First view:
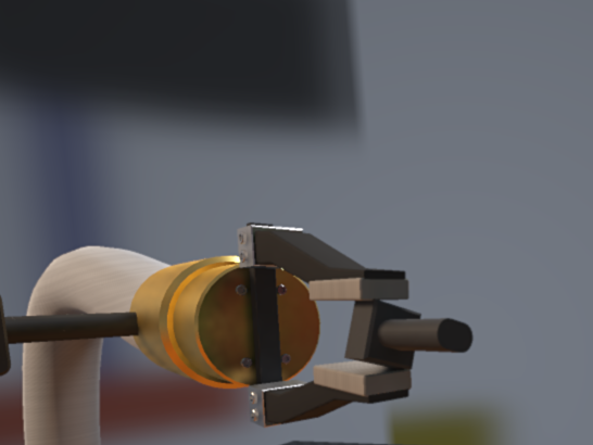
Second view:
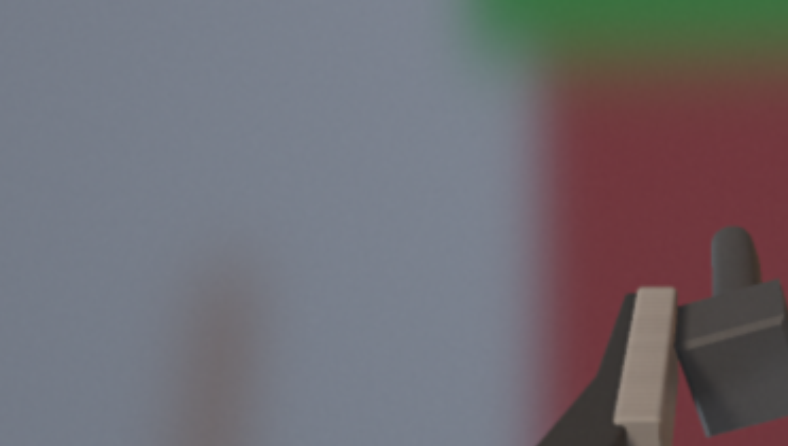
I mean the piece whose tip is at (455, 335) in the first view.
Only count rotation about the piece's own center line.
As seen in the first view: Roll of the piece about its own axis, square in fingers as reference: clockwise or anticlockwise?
clockwise
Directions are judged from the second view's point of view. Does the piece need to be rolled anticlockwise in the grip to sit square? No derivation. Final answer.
no
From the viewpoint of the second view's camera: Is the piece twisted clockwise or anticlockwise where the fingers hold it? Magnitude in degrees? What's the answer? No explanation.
anticlockwise, 16.2 degrees
